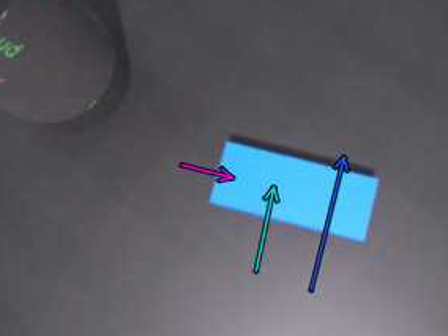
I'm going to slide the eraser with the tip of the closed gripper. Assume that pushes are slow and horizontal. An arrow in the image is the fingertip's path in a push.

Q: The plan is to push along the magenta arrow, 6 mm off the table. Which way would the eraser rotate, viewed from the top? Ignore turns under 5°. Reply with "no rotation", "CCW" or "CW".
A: no rotation
